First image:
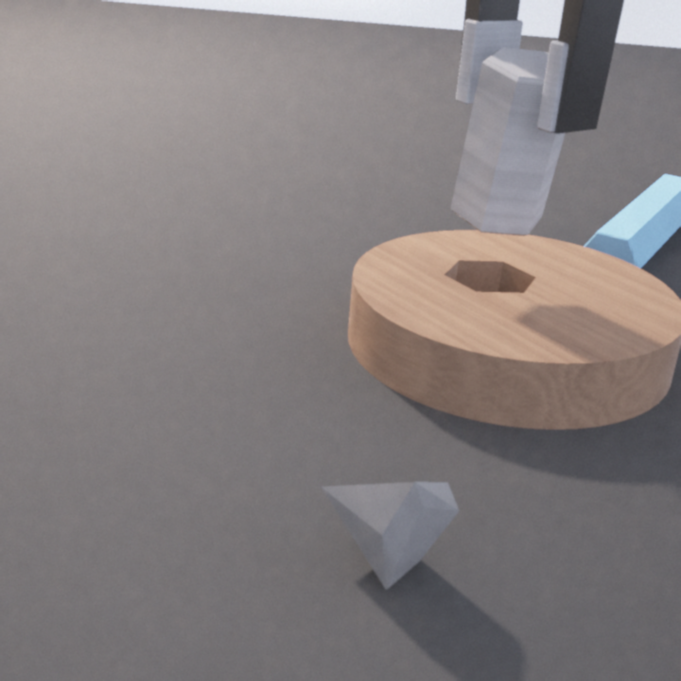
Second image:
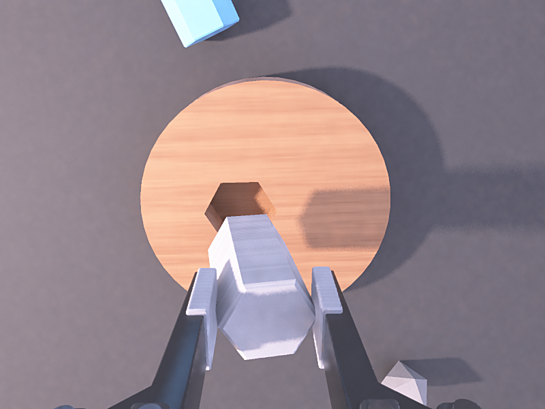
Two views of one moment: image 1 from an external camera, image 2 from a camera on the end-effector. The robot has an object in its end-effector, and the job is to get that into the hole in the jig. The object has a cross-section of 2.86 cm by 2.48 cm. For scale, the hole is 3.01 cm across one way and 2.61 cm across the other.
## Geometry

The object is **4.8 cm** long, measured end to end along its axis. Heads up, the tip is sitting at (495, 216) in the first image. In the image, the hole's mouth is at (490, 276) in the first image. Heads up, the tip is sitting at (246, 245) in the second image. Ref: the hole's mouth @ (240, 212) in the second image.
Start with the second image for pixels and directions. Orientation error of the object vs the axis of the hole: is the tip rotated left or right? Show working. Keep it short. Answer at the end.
Tip at (246, 245)
30 mm back along its center line: (259, 288)
If it were straight, that would be at (243, 285)
The difference has a component of 16.6 px right
At about 3.24 px/mm, that's 16.6 / 3.24 = 5.1 mm
Its back end leans asin(5.1 / 30) = 10° that way, so its tip points left
=> Left
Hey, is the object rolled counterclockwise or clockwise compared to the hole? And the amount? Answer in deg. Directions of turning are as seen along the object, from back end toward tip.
Clockwise, 1°
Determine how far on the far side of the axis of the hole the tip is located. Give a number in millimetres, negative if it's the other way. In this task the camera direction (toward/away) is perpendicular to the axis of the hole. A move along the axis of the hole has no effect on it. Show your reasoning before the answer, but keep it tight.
The second image: tip at (246, 245), hole at (240, 212)
The first image: tip at (495, 216), hole at (490, 276)
Let g be the gap along the axis, d the offset away from the second image's camera, and s the offset to the right in the second image
s ≈ 3.6 mm
In the second image it looks 11.5 mm out along the axis: 0.35 g + 0.94 d - 0.03 s = 11.5
In the first image it looks 18.2 mm out along the axis: 0.93 g - 0.23 d - 0.28 s = 18.2
Solving: g = 21.7 mm, d = 4.3 mm
=> 4.3
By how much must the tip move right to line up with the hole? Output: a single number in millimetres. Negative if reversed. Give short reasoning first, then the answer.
Tip at (246, 245), hole at (240, 212)
Gap along the axis ≈ 21.7 mm
Pushed straight in, it lands at (248, 223)
Its miss has a component of 8.8 px right
Scale that way ≈ 2.42 px/mm
Offset = 8.8 / 2.42 = 3.6 mm
=> -3.6
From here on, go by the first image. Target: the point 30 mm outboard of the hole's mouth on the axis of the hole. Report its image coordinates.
(503, 185)
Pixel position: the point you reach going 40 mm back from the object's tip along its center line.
(526, 90)
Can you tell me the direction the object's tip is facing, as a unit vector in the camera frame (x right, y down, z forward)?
[-0.13, 0.81, 0.58]
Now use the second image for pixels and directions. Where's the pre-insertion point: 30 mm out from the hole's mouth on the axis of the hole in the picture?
(236, 242)
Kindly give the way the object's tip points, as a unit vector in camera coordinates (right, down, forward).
[-0.19, -0.36, 0.91]
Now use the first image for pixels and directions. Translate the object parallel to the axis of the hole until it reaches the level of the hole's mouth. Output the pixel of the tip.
(485, 281)
